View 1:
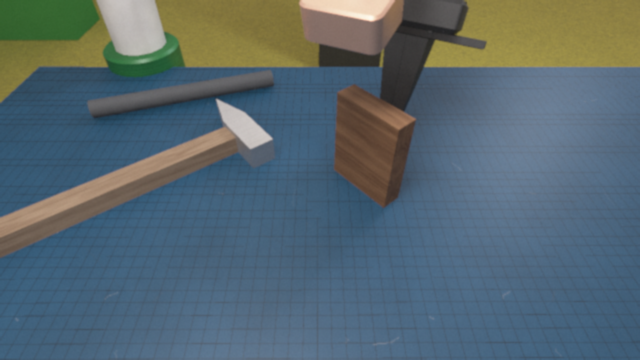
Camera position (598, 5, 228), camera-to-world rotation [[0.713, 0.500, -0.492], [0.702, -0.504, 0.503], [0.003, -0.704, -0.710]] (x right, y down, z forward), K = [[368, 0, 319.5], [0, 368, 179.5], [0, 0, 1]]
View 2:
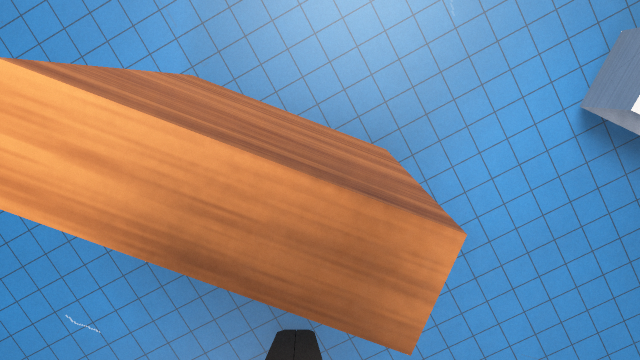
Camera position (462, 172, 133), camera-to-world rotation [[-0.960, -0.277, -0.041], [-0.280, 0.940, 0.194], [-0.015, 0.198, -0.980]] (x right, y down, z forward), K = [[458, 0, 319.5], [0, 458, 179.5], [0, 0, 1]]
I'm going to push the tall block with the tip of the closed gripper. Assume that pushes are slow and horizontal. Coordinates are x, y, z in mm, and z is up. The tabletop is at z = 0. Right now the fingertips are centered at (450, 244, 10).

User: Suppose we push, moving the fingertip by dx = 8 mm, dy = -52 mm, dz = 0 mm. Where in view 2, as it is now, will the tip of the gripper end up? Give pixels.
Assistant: (319, 161)

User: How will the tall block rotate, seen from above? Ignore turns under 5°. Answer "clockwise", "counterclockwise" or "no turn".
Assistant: counterclockwise

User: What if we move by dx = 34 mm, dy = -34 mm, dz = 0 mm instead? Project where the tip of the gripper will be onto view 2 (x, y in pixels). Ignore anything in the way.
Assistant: (212, 198)
